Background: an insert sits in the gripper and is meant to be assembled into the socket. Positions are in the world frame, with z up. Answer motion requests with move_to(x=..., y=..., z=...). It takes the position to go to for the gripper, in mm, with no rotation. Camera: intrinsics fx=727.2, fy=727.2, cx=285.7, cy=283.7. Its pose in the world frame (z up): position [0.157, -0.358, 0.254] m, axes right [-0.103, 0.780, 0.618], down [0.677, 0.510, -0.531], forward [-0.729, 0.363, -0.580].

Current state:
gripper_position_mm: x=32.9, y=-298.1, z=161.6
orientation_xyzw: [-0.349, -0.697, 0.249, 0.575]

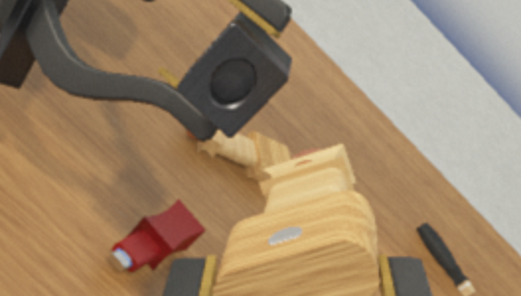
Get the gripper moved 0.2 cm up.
move_to(x=32.9, y=-298.1, z=163.6)

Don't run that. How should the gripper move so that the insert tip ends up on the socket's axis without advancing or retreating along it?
move_to(x=28.8, y=-330.8, z=163.6)
